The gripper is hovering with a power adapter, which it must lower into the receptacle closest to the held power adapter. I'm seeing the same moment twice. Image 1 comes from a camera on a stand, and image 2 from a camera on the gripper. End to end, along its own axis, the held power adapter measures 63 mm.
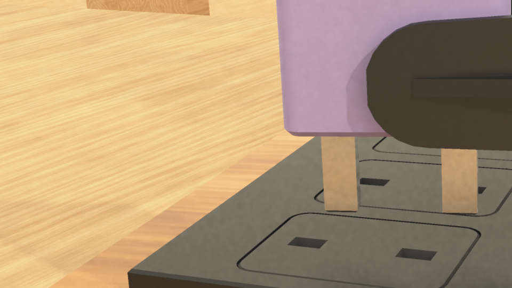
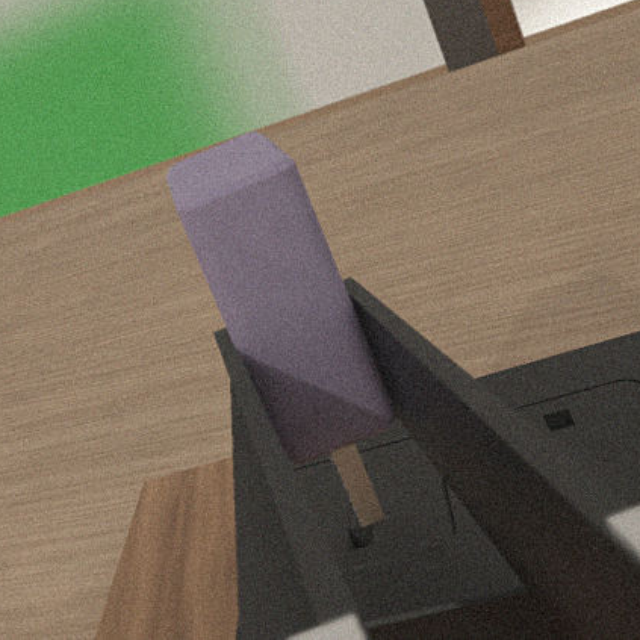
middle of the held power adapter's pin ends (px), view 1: x=401, y=210
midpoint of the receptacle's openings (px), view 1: x=360, y=248
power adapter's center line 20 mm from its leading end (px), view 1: x=397, y=107
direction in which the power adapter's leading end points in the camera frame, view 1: [0.07, 0.96, 0.29]
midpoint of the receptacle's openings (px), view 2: x=357, y=504
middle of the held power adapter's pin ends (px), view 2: x=355, y=486
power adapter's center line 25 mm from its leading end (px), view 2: x=303, y=362
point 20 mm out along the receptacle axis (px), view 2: x=319, y=410
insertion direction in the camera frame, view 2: [0.39, 0.90, 0.18]
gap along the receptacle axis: 7.7 mm
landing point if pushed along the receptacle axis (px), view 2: x=370, y=523
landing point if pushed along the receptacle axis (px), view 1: x=402, y=248
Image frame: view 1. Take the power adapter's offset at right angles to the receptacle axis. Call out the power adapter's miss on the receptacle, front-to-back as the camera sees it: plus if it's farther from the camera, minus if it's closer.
-0.6 mm
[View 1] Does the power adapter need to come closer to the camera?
No.
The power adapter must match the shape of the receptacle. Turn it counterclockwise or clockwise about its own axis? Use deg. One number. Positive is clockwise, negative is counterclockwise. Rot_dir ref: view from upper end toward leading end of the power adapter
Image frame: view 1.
11
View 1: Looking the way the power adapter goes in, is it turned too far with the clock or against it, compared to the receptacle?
Against it
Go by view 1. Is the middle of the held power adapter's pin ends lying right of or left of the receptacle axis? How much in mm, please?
7.9 mm right
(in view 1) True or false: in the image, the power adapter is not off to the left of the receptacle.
True
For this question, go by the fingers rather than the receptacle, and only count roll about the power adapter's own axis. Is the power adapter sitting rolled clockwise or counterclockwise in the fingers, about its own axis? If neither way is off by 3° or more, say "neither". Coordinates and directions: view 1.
neither
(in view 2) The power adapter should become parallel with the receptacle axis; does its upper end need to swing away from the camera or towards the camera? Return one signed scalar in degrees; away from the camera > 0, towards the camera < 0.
0
